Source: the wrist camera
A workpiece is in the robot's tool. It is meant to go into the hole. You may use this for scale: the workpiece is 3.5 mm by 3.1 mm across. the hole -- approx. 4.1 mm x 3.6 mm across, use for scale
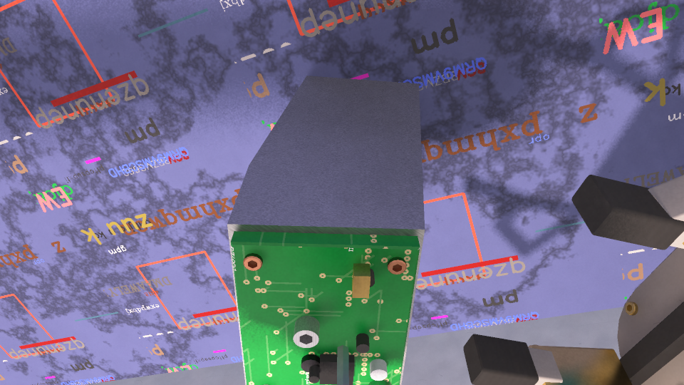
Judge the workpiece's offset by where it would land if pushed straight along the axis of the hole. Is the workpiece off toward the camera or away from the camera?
away from the camera
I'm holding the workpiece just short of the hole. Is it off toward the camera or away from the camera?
It's off away from the camera.
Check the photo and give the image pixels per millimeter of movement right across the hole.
3.7
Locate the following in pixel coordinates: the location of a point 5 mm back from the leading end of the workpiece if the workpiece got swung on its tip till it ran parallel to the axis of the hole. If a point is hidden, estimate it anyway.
(342, 364)
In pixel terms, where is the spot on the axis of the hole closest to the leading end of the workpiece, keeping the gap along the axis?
(305, 343)
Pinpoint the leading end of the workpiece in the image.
(342, 348)
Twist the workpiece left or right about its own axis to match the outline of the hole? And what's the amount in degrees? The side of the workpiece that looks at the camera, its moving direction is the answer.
Right, 2°
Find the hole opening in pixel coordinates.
(306, 339)
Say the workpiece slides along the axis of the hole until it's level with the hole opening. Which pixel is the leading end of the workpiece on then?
(342, 344)
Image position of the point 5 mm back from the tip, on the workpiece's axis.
(342, 364)
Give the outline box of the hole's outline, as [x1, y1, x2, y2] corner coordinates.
[299, 334, 312, 344]
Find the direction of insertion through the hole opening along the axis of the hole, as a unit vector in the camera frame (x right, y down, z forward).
[0.00, -0.51, 0.86]
